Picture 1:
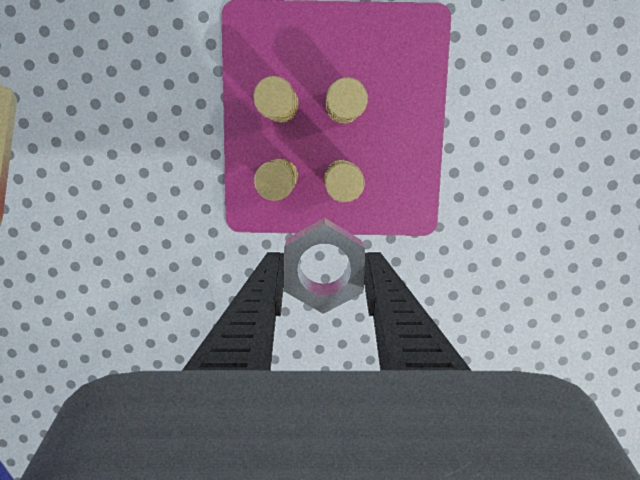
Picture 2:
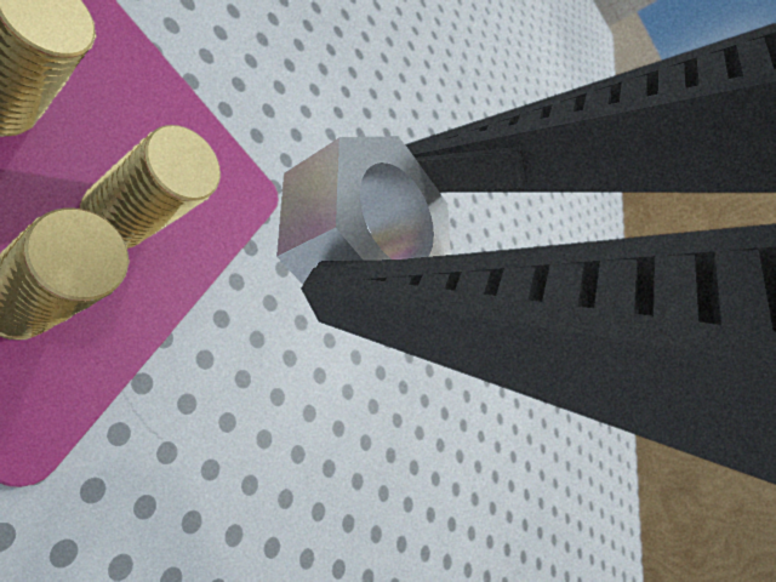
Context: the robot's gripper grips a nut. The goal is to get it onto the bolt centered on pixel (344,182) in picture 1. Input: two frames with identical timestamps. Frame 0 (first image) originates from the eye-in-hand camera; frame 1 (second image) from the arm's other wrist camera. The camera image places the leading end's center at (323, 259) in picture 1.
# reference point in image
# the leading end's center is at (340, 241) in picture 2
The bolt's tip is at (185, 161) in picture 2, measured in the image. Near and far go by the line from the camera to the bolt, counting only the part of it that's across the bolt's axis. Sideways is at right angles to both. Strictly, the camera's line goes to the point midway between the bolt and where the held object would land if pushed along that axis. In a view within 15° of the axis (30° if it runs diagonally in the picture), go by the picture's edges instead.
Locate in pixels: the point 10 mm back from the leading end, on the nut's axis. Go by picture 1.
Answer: (324, 267)

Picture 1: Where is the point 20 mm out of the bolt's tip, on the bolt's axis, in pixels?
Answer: (347, 187)

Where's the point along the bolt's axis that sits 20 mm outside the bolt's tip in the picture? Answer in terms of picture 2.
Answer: (244, 115)

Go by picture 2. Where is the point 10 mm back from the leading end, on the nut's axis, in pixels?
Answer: (382, 221)

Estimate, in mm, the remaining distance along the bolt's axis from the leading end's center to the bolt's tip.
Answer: 26.1 mm

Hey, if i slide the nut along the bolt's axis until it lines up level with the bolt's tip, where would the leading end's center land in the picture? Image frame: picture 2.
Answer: (252, 280)

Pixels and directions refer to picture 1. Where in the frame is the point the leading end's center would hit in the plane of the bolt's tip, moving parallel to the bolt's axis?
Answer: (323, 243)

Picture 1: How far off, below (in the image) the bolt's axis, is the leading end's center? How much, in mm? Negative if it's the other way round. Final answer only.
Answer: +24.7

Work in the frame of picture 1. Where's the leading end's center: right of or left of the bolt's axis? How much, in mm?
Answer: left, 8.3 mm
